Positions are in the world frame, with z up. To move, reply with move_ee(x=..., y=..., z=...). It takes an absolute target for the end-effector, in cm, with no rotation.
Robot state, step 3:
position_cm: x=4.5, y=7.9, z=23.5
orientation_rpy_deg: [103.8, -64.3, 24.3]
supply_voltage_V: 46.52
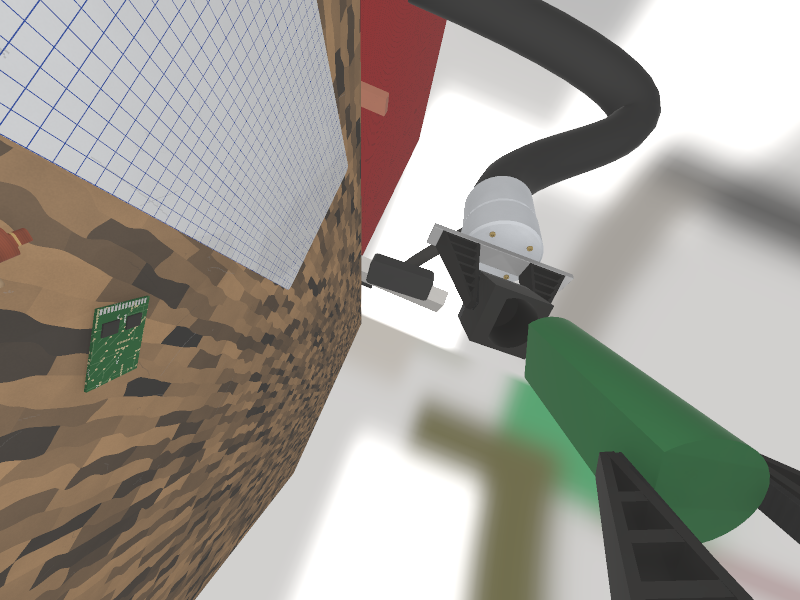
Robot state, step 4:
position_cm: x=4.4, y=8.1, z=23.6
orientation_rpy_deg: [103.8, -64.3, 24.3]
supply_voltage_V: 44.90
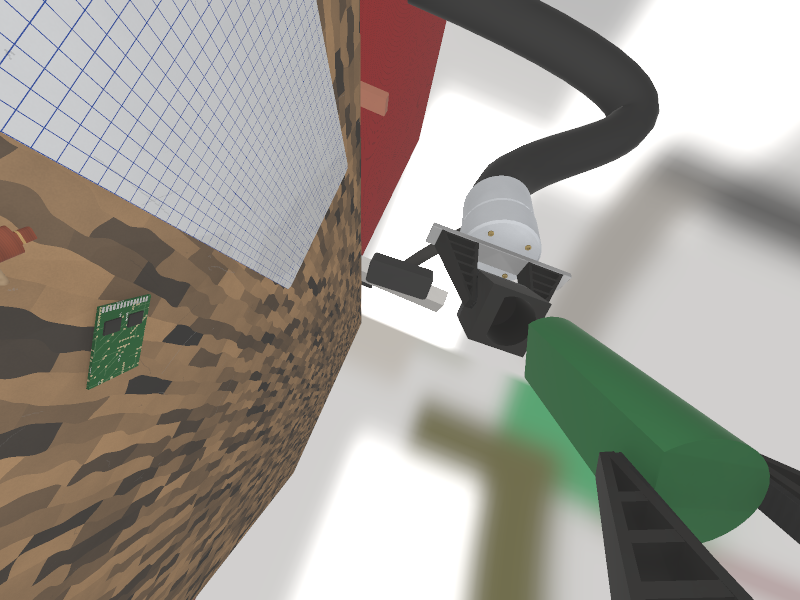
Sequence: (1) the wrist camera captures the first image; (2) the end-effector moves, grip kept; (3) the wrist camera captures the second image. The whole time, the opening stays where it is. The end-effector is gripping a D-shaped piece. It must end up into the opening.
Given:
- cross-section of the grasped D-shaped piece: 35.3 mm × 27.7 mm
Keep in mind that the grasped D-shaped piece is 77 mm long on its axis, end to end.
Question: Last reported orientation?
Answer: [103.8, -64.3, 24.3]

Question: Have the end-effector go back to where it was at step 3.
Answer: move_ee(x=4.5, y=7.9, z=23.5)
